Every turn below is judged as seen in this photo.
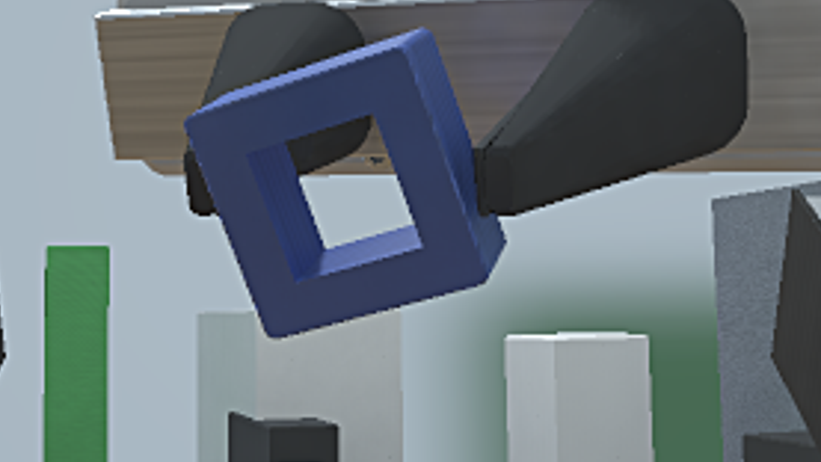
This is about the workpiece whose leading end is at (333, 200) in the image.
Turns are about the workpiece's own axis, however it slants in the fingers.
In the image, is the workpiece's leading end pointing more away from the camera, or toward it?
toward

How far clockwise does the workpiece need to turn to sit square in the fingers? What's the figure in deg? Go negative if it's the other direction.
15.3
